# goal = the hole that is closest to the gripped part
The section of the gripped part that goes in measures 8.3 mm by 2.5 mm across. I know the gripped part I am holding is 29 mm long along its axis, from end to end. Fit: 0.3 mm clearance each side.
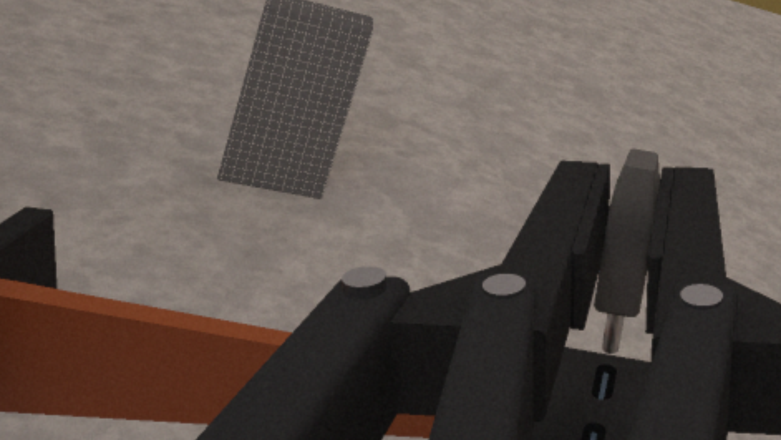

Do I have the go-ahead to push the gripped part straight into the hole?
Yes. It's lined up and straight, so push it straight in.
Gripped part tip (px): x=612, y=338
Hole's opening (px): x=604, y=381
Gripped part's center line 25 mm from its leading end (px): x=638, y=184
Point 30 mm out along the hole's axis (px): x=636, y=199
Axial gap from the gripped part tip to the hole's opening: 7.3 mm
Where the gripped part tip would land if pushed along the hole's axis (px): x=604, y=381
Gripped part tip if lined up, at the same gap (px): x=612, y=338
